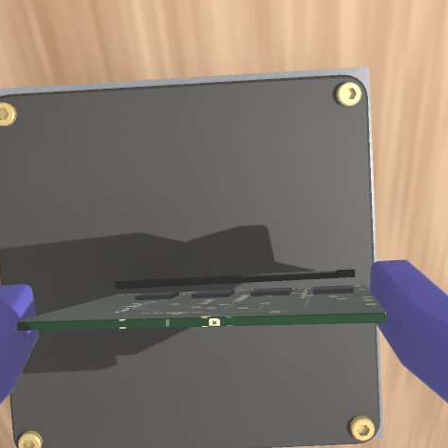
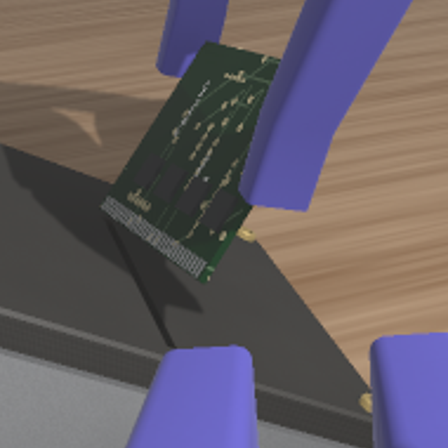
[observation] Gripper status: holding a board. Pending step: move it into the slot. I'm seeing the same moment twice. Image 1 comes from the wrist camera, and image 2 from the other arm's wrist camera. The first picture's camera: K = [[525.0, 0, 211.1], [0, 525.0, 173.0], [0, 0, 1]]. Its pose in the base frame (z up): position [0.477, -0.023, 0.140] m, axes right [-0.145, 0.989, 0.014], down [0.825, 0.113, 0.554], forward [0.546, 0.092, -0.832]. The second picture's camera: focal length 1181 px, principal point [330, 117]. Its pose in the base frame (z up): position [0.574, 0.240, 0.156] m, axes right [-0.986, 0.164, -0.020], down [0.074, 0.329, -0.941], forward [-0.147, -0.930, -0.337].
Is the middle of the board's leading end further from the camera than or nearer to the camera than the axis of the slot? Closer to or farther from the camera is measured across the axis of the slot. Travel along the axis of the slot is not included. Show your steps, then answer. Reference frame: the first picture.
The first picture: leading end at [235, 292], slot at [234, 279]
The second picture: leading end at [145, 242], slot at [136, 276]
Let g be the gap along the axis, d the offset away from the first picture's camera, and s the offset to the right in the first picture
s ≈ -0.1 mm
In the first picture it looks 3.5 mm out along the axis: 0.26 g + 0.97 d = 3.5
In the second picture it looks 7.5 mm out along the axis: 0.95 g - 0.13 d - 0.28 s = 7.5
Solving: g = 8.1 mm, d = 1.4 mm
=> Further
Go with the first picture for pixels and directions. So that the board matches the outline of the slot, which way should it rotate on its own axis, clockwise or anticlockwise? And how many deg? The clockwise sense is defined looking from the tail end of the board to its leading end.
Clockwise, 1°
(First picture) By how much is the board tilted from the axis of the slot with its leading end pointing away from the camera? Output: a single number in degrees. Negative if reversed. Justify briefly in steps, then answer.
Leading end at [235, 292]
30 mm back along its center line: [210, 307]
If it were straight, that would be at [239, 334]
The difference has a component of 27.9 px nearer to the camera
At about 4.73 px/mm, that's 27.9 / 4.73 = 5.9 mm
Its tail end leans asin(5.9 / 30) = 11° that way, so its leading end points further from the camera
=> 11
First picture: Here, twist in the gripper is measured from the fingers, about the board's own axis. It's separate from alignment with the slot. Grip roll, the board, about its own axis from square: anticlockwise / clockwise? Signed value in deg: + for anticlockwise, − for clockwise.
0
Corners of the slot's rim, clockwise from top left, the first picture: [117, 281], [352, 269], [353, 277], [117, 289]
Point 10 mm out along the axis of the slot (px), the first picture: [235, 289]
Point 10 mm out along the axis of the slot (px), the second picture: [155, 236]
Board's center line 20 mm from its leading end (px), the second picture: [194, 165]
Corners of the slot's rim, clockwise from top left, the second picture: [103, 217], [111, 220], [176, 348], [166, 345]
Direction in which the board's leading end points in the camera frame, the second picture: [-0.52, 0.84, -0.13]
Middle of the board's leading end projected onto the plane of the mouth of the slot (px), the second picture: [130, 274]
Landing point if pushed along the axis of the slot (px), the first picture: [234, 284]
